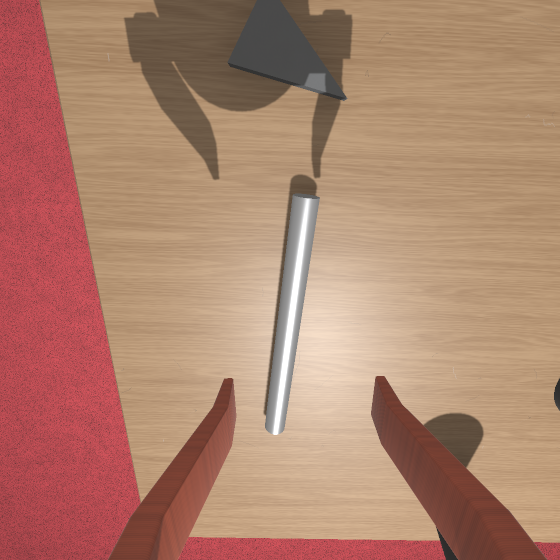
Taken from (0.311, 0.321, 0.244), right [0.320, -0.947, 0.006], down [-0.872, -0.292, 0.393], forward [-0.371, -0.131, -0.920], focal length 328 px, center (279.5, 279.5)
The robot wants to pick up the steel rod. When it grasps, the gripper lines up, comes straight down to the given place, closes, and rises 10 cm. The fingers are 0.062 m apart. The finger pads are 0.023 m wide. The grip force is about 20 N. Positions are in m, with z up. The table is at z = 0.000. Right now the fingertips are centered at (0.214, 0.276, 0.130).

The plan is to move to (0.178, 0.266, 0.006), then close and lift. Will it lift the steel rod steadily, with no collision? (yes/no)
yes

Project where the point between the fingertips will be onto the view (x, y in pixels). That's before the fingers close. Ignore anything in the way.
(289, 325)

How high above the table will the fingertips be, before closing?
0.006 m

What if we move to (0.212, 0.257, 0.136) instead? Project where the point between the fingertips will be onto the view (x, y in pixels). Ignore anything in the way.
(342, 420)

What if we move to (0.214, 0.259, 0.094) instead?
(327, 358)
